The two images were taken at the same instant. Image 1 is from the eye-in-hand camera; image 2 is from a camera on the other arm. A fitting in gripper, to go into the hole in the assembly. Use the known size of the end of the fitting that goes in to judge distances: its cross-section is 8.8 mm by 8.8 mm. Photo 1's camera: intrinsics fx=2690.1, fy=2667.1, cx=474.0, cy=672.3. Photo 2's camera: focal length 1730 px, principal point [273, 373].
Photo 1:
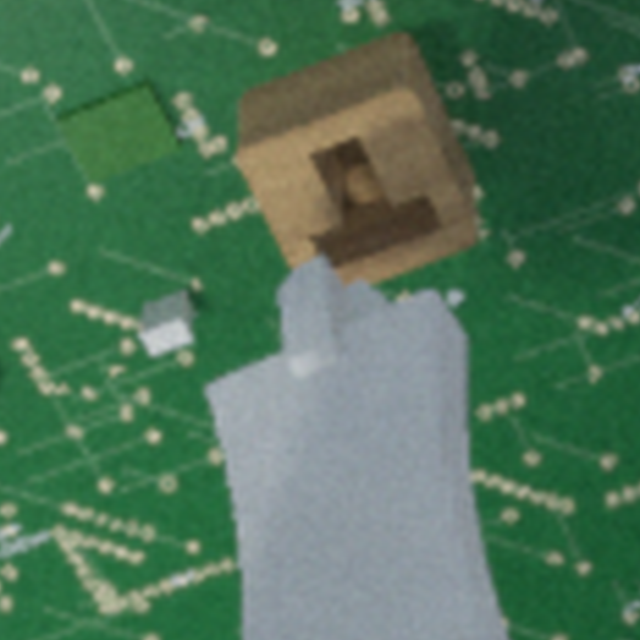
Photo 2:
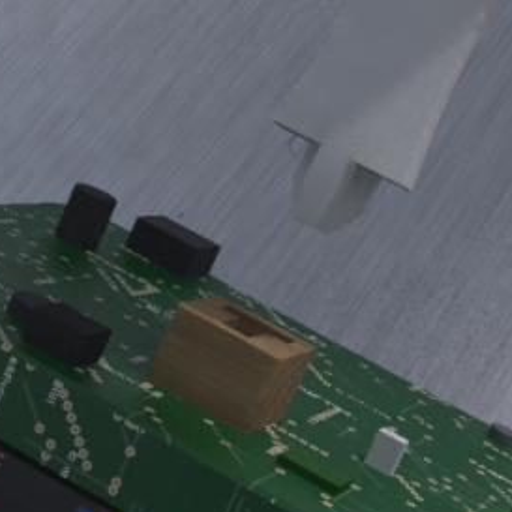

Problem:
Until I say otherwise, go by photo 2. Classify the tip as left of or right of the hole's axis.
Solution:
right
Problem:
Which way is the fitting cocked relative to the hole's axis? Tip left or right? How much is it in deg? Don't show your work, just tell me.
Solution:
left, 3 degrees
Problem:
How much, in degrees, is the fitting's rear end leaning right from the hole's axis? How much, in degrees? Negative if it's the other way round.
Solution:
3
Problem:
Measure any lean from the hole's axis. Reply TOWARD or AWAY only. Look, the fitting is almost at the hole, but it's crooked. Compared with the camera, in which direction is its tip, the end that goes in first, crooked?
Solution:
TOWARD
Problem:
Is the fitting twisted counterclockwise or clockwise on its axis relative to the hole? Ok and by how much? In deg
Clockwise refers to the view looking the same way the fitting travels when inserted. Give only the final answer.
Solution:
counterclockwise, 4 degrees
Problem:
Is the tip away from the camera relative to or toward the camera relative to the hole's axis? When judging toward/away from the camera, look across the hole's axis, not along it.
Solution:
toward
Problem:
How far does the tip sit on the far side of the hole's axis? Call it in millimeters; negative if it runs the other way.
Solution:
-2
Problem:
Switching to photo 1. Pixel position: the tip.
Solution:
[326, 283]
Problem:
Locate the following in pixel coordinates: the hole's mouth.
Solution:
[359, 198]
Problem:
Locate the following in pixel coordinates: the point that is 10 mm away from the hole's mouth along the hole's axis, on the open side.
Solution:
[360, 267]
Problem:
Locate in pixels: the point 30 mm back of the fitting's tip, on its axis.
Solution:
[366, 601]
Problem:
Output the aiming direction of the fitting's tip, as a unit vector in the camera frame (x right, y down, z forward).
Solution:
[-0.12, -0.74, 0.66]
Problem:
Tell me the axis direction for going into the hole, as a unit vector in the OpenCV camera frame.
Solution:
[-0.04, -0.62, 0.78]
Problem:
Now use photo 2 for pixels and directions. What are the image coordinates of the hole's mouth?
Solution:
[248, 326]
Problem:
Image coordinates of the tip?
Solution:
[307, 224]
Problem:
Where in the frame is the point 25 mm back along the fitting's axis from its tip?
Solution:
[411, 21]
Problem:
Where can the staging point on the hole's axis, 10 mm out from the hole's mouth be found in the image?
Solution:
[284, 248]
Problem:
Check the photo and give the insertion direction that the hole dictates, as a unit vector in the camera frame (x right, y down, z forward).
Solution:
[-0.41, 0.88, 0.25]
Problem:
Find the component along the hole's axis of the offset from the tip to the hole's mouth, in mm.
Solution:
14 mm
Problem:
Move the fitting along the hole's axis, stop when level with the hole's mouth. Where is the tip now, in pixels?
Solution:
[255, 334]
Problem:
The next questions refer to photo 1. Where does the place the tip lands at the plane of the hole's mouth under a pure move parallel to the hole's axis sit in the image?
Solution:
[326, 185]
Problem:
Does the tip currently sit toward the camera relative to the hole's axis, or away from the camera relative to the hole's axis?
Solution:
toward
